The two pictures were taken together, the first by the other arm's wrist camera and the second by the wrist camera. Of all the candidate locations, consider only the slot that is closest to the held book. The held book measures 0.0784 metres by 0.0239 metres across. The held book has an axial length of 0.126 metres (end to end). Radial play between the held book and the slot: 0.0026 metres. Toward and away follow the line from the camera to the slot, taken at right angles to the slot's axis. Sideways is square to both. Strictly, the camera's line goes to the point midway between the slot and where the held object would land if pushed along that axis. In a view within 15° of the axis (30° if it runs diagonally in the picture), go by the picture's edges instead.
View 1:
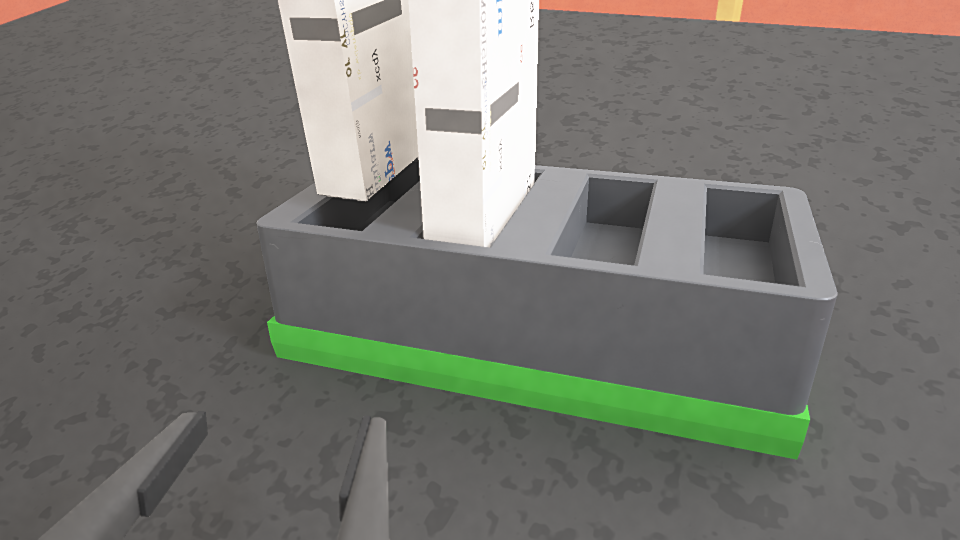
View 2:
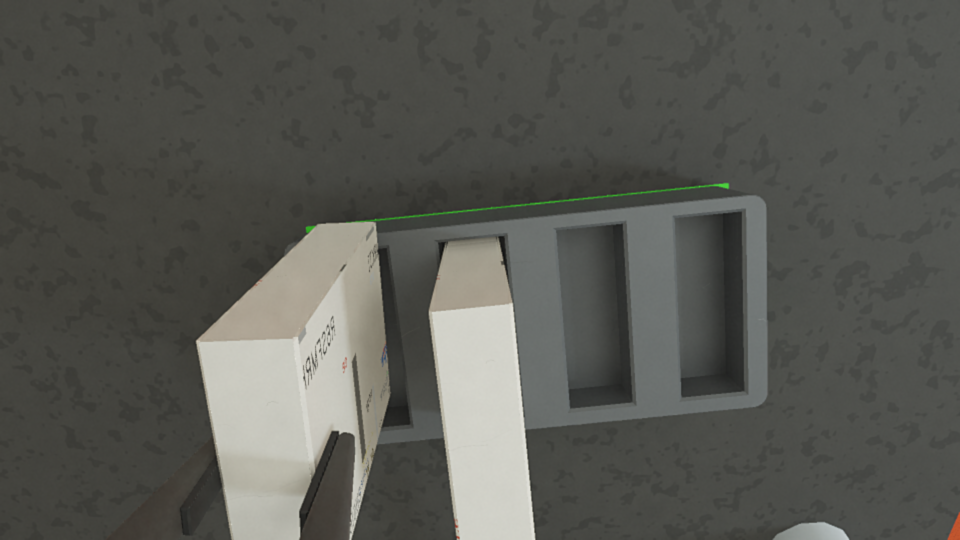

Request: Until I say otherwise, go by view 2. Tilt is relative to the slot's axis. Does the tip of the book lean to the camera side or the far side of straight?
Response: It leans to the camera side, by 4°.
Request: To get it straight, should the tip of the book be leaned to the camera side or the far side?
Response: Lean it 4° to the far side.
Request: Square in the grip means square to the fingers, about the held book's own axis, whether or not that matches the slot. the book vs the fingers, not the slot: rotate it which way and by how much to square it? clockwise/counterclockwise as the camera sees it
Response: clockwise, 4°
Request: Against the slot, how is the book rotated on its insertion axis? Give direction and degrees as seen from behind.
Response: Clockwise 4°
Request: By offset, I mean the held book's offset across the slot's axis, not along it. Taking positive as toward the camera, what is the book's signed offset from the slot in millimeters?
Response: +13 mm
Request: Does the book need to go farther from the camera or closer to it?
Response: Farther from the camera, by 13 mm.
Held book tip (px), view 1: (386, 163)
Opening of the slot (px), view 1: (374, 188)
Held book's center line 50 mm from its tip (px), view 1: (371, 52)
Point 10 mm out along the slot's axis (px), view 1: (372, 166)
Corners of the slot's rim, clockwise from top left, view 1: (294, 221), (385, 156), (439, 161), (360, 229)
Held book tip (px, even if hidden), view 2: (355, 311)
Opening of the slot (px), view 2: (366, 343)
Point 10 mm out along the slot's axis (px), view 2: (362, 350)
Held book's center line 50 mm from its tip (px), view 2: (331, 359)
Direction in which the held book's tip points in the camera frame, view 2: [-0.01, -0.30, 0.96]
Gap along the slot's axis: 6 mm
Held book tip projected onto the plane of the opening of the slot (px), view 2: (358, 307)
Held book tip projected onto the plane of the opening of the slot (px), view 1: (388, 175)
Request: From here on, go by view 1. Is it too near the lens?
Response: No
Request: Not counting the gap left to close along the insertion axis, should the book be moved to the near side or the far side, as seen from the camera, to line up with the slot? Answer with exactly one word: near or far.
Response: near
